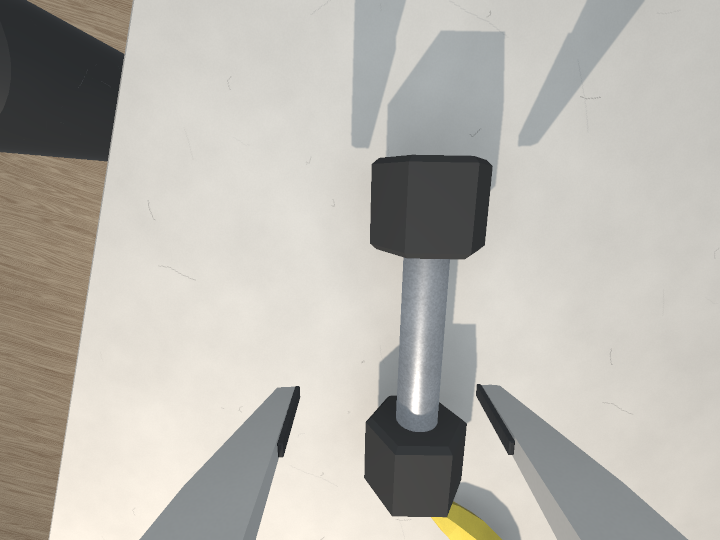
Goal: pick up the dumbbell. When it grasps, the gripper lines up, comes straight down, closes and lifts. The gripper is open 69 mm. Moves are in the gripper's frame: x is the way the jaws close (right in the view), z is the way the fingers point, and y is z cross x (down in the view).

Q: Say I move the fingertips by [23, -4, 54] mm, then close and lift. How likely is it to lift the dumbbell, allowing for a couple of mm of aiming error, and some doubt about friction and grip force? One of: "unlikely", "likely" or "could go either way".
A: could go either way
